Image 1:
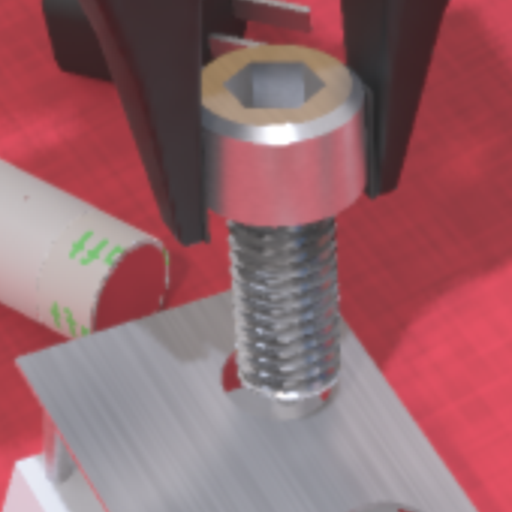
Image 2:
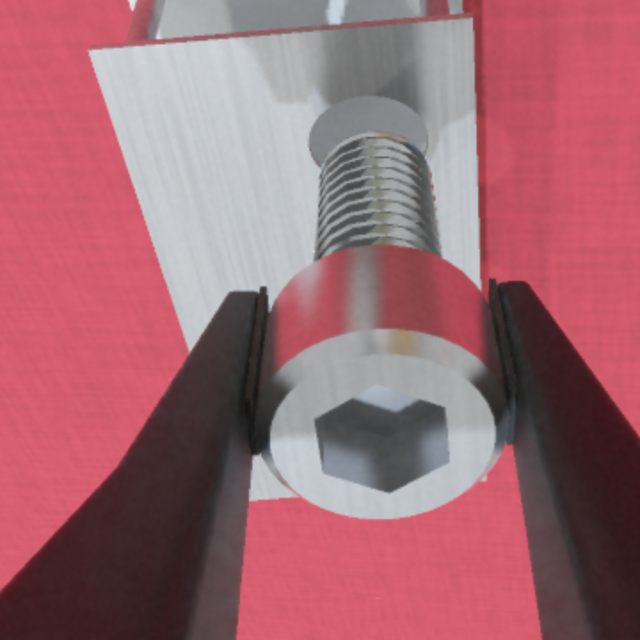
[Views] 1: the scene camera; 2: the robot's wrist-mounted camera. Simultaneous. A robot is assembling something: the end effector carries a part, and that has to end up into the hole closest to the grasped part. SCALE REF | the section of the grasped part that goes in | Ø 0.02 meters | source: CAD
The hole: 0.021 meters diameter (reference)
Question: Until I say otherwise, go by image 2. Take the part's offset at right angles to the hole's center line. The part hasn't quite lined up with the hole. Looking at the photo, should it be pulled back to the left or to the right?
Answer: It should be pulled back to the left.

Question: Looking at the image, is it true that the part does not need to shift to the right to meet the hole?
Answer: Yes

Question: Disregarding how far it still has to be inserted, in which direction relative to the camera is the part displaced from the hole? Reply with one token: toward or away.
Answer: away

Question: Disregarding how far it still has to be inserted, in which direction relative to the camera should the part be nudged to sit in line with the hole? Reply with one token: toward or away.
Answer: toward

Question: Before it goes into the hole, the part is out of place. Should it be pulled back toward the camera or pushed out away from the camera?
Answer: Pulled back

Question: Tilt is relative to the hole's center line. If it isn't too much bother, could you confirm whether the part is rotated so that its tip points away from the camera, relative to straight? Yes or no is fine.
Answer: Yes

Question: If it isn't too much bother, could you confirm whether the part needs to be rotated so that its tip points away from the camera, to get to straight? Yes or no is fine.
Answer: No
